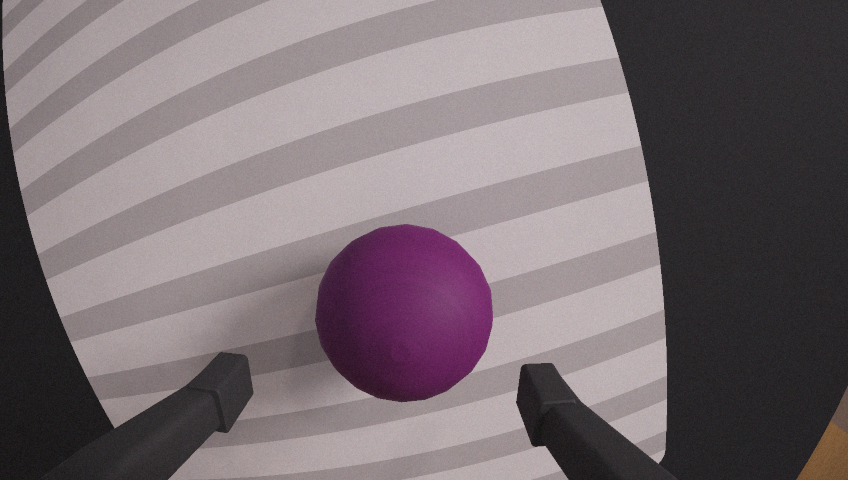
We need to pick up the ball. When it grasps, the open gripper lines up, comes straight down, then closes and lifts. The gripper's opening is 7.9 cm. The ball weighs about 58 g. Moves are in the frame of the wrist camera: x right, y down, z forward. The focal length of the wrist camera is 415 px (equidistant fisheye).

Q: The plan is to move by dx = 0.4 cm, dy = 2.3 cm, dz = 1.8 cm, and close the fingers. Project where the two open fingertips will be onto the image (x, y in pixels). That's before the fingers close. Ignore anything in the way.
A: (288, 421) and (515, 427)

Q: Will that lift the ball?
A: No.

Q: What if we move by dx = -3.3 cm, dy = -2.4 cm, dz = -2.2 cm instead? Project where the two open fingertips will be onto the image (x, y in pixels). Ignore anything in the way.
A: (114, 300) and (398, 320)

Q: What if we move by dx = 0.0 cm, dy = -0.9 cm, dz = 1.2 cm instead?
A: (263, 336) and (510, 344)

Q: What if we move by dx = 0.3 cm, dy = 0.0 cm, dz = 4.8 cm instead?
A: (304, 340) and (500, 344)

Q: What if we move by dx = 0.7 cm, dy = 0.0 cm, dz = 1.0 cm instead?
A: (282, 367) and (532, 373)
